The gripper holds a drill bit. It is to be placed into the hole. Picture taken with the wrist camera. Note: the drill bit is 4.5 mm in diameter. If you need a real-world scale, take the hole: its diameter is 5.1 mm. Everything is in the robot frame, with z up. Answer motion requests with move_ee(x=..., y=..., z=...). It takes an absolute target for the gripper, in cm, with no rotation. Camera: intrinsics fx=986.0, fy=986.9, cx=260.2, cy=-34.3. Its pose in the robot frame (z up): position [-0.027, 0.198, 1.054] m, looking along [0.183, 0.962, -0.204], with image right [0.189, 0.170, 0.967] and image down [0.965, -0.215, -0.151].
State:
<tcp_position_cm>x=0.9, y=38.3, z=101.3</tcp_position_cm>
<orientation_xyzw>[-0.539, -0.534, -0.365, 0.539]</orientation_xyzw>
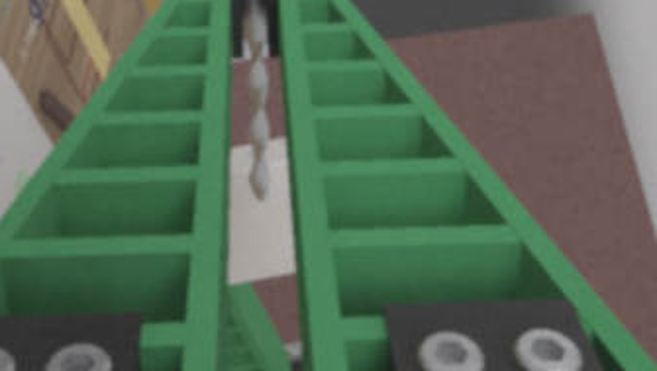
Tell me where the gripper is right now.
x=0.9, y=38.3, z=101.3

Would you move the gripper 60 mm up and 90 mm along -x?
move_ee(x=-8.1, y=38.3, z=107.3)

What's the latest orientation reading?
[-0.539, -0.534, -0.365, 0.539]
